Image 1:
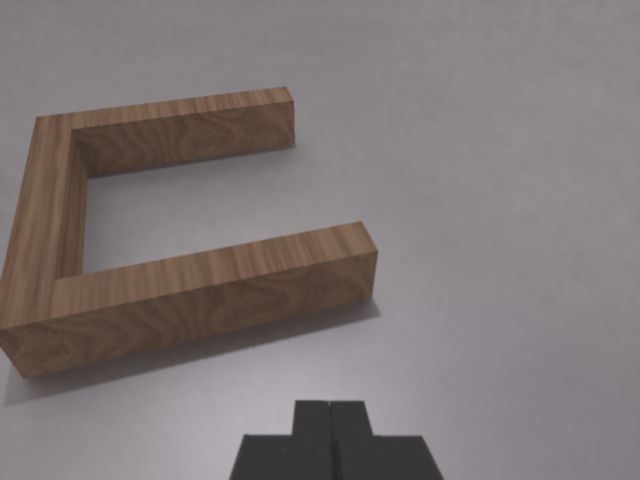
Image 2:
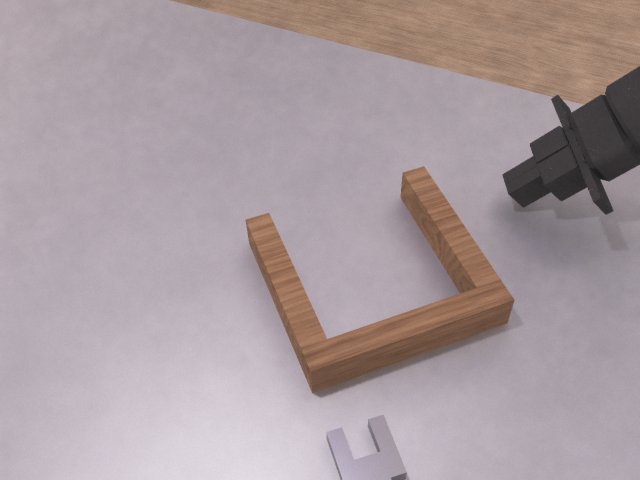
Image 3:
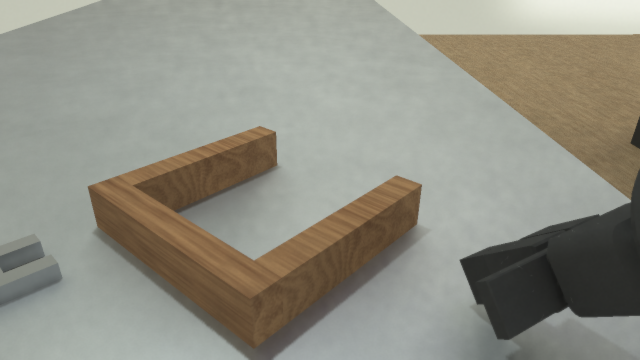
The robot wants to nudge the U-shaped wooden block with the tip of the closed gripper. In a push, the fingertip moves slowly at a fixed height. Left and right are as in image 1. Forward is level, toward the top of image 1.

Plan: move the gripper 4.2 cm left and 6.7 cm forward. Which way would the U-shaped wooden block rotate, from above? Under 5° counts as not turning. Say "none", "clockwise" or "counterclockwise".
none
